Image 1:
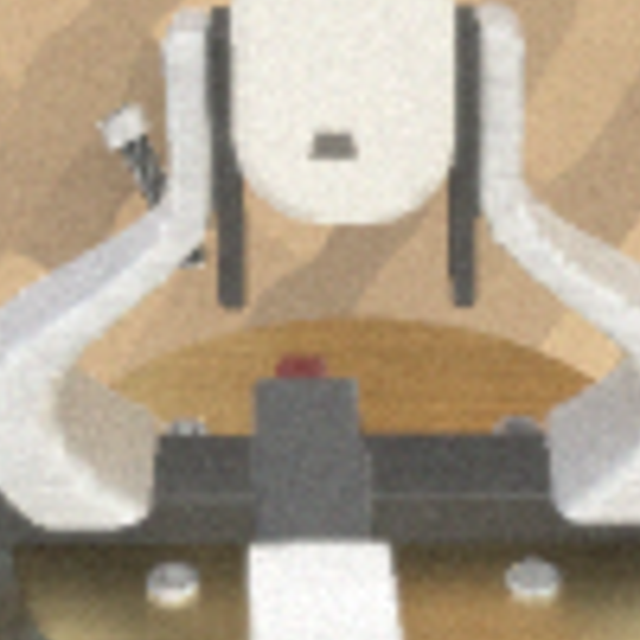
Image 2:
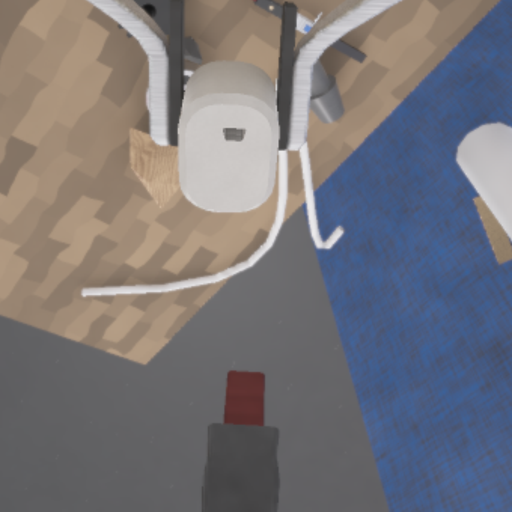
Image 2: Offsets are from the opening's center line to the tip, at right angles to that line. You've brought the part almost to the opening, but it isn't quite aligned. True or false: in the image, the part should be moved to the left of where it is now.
True
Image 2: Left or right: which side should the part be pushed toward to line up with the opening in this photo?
left
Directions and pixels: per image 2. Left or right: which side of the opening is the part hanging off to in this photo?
right
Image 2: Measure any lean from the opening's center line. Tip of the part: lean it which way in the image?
Left
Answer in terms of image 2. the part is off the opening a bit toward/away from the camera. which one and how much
away, 1.1 mm
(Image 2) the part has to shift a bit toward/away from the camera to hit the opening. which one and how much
toward, 1.1 mm
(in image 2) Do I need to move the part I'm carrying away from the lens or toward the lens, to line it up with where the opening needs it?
I need to move it toward the lens.
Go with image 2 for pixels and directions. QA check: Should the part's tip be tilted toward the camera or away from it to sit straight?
The tip should be tilted 3° toward the camera.
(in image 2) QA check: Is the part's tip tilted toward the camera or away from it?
The tip is tilted 3° away from the camera.
